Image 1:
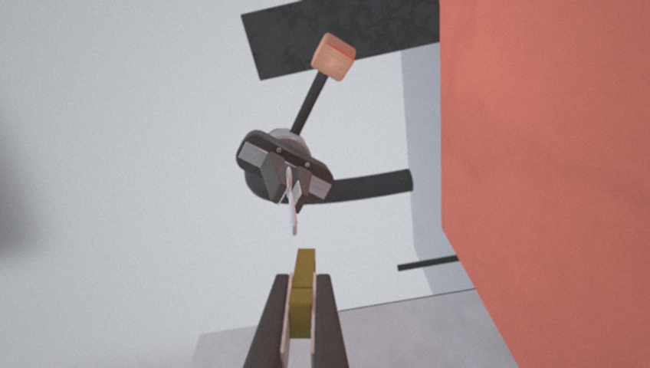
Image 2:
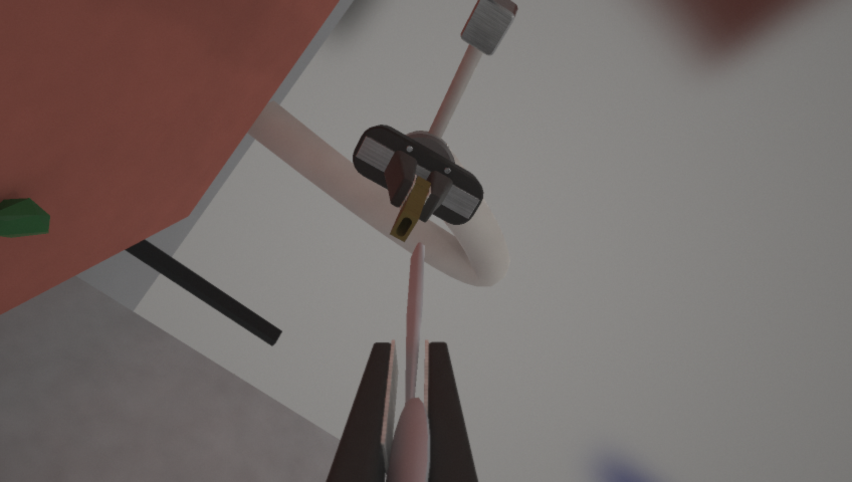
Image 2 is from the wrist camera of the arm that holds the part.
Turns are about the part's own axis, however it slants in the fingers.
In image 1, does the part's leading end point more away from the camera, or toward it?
toward
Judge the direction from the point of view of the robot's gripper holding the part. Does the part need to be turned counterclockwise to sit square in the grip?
yes
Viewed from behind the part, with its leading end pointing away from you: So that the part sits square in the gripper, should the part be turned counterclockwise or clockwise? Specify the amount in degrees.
26° counterclockwise
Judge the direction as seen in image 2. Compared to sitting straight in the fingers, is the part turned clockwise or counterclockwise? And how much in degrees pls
26° clockwise
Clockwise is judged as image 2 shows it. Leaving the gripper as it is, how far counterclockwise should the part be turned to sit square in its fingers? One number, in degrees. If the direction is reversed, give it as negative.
26
